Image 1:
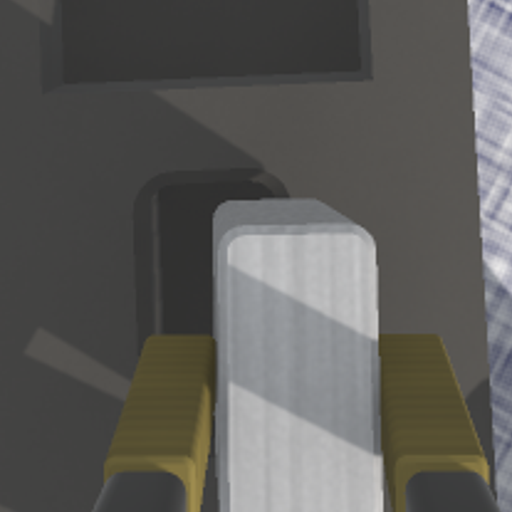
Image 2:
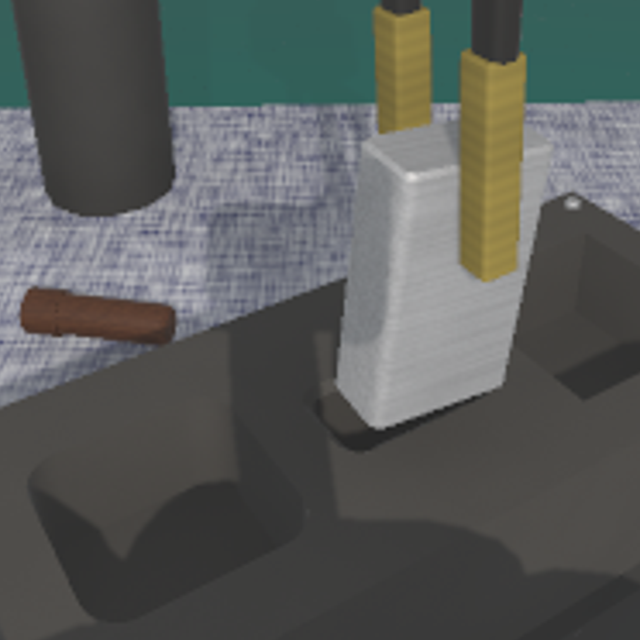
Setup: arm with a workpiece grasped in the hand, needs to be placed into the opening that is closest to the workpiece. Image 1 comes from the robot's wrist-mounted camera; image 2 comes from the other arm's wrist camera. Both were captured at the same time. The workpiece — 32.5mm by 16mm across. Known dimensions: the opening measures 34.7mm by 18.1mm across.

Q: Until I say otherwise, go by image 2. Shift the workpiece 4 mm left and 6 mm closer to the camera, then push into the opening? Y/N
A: No. That move goes the wrong way. Tilt the workpiece's tail end 5° left, pivoting on its tip. Move the workpiece 4 mm left and 6 mm farther from the camera. Then slide it straight in.
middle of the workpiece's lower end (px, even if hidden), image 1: [273, 324]
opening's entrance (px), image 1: [216, 312]
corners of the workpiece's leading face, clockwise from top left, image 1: [219, 206], [324, 205], [329, 445], [221, 447]
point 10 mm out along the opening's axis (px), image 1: [214, 327]
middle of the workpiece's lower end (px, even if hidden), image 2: [419, 385]
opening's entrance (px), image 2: [398, 391]
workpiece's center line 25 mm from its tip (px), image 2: [436, 283]
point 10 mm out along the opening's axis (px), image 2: [399, 354]
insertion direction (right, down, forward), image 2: [0.03, 0.87, 0.50]
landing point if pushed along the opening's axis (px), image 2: [418, 413]
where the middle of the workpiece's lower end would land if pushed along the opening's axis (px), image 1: [273, 312]
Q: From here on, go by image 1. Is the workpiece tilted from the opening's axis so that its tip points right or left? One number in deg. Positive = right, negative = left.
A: -2
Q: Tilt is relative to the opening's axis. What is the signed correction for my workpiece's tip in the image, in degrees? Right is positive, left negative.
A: 2°
